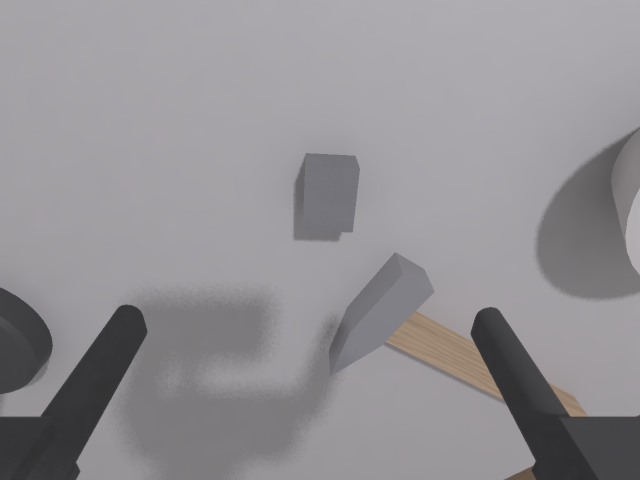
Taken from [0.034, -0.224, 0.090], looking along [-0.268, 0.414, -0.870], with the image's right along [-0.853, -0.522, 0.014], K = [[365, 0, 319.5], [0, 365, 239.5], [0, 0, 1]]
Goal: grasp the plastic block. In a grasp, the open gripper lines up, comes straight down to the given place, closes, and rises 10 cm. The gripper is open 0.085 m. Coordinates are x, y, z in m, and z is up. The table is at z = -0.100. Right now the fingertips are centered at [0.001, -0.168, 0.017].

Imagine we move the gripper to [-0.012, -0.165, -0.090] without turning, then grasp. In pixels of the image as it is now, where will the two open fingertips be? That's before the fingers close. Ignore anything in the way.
[249, 193] and [409, 195]

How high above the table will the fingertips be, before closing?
0.010 m

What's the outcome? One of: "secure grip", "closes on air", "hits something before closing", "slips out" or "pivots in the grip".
secure grip
